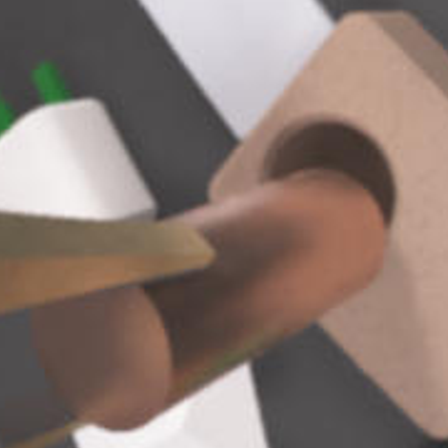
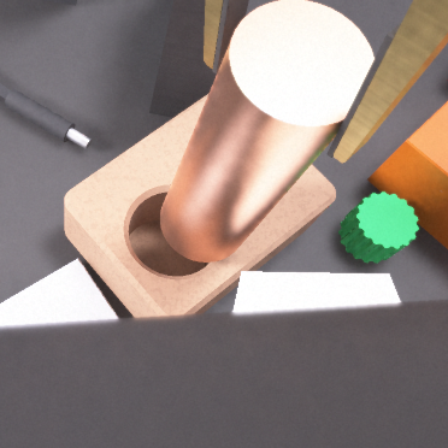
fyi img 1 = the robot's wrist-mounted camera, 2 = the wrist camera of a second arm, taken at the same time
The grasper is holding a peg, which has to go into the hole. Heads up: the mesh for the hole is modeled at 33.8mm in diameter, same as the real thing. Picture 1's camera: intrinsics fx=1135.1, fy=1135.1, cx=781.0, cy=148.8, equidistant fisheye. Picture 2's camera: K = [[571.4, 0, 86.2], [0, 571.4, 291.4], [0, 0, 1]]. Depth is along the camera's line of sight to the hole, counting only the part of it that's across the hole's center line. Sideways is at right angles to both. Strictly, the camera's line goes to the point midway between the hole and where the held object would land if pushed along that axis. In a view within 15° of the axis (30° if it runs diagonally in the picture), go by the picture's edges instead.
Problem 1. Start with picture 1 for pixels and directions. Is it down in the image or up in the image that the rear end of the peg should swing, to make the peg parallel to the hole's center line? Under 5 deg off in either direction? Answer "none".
none

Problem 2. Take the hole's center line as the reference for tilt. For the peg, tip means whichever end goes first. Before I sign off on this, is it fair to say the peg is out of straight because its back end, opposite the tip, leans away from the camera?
Yes
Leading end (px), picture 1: [326, 234]
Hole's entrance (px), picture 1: [327, 193]
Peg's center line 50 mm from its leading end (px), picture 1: [210, 290]
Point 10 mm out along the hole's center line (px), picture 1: [309, 200]
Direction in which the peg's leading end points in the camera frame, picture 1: [0.09, -0.15, 0.99]
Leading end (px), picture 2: [203, 220]
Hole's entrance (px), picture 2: [175, 230]
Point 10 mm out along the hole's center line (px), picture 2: [180, 218]
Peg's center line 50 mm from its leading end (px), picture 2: [248, 148]
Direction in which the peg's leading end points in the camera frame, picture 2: [-0.05, 0.27, 0.96]
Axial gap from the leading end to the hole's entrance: 6.2 mm
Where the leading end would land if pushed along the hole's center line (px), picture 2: [199, 228]
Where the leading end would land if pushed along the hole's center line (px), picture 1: [337, 229]

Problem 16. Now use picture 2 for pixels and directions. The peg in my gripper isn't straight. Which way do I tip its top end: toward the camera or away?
Away from the camera.

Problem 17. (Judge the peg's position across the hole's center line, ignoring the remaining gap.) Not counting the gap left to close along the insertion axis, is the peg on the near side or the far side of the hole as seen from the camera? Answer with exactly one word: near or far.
far

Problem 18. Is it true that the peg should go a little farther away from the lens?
No
